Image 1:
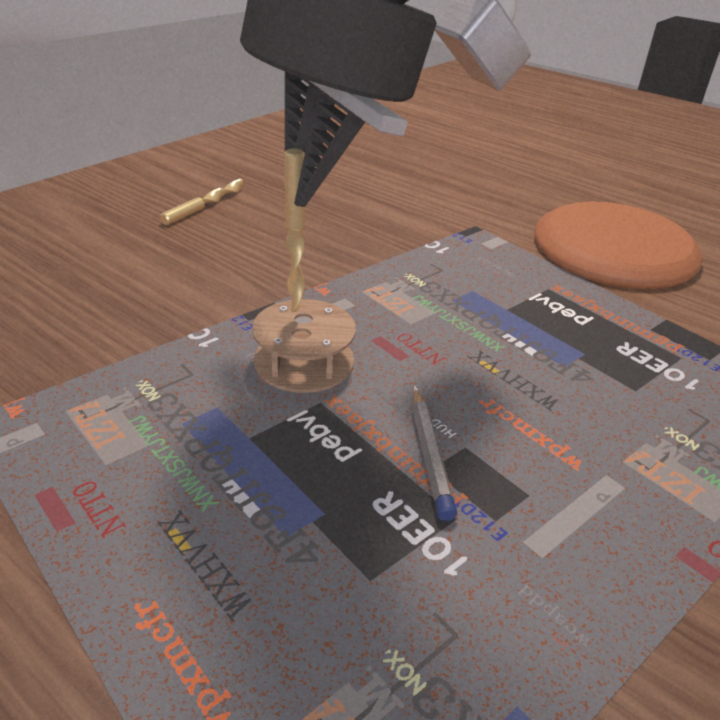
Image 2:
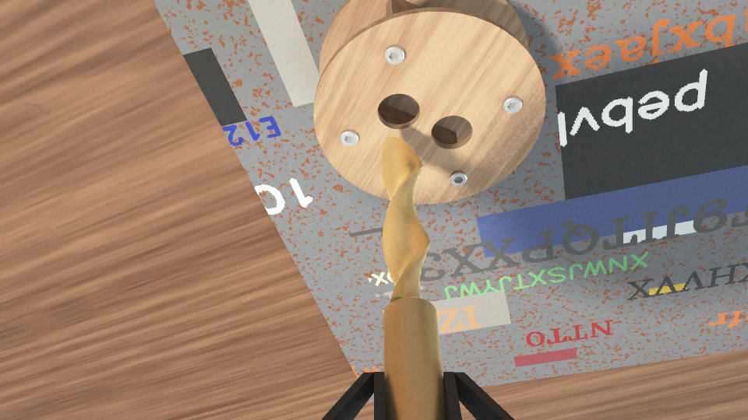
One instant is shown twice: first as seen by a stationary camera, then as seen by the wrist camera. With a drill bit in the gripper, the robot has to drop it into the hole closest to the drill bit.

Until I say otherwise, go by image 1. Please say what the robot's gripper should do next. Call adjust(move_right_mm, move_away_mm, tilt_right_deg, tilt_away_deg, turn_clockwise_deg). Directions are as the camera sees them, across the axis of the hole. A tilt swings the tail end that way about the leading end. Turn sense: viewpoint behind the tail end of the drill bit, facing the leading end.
adjust(4.1, 2.1, 0, 0, 0)
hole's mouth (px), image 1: [303, 318]
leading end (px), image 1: [295, 307]
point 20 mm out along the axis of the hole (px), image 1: [303, 286]
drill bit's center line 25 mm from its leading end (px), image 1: [295, 266]
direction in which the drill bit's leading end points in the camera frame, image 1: [-0.05, 0.80, 0.60]
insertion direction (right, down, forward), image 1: [-0.05, 0.80, 0.60]
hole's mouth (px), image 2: [398, 111]
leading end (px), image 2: [401, 148]
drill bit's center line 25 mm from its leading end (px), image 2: [405, 224]
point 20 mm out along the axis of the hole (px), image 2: [401, 165]
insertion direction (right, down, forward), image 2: [0.00, -0.68, 0.73]
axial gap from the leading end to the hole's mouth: 8.2 mm
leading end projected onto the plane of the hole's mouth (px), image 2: [400, 127]
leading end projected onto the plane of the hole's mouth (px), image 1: [295, 320]
